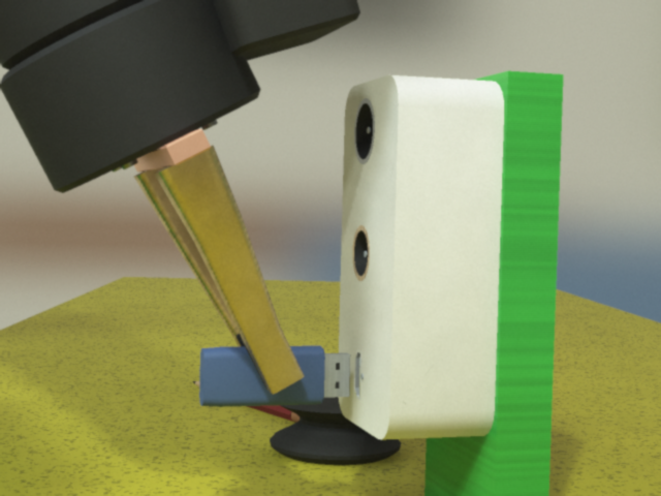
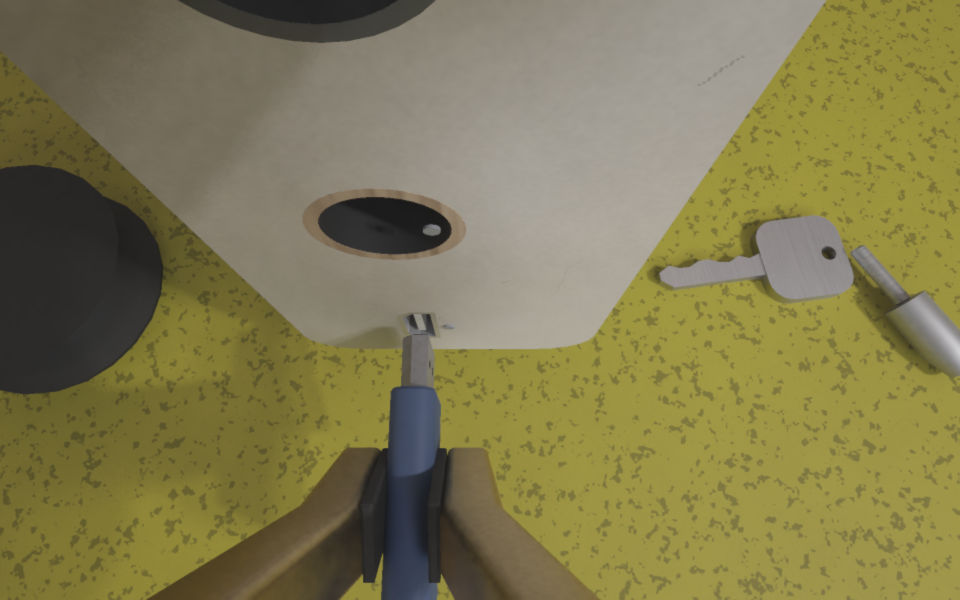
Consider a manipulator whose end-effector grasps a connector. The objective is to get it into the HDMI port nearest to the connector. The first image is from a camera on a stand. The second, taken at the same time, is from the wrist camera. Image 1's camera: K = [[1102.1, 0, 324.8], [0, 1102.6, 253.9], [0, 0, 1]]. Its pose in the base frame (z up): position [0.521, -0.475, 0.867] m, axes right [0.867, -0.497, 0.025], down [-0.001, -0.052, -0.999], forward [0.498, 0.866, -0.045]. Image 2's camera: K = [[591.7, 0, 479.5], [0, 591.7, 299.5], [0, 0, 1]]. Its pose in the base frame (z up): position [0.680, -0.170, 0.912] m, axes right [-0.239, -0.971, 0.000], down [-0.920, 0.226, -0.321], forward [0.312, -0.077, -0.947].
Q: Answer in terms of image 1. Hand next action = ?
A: It's lined up and straight, so guide it straight in.
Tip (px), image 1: [348, 374]
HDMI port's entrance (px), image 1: [357, 373]
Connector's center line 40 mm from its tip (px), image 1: [228, 376]
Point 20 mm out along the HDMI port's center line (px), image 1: [299, 375]
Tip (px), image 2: [419, 344]
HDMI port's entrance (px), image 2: [419, 325]
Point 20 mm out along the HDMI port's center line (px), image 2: [415, 440]
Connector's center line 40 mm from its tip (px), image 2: [410, 595]
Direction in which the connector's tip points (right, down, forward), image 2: [0.00, -0.95, 0.32]
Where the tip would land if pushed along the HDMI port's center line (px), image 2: [419, 325]
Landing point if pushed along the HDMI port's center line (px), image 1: [357, 374]
